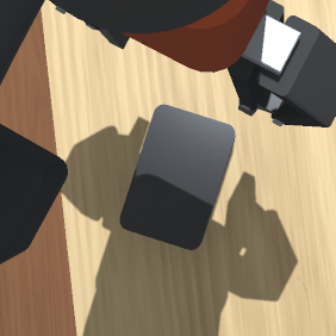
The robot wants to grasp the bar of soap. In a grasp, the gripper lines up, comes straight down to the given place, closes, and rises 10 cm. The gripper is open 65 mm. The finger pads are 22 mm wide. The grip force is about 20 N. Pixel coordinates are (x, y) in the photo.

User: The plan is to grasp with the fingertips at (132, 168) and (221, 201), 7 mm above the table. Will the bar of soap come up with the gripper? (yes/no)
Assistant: yes
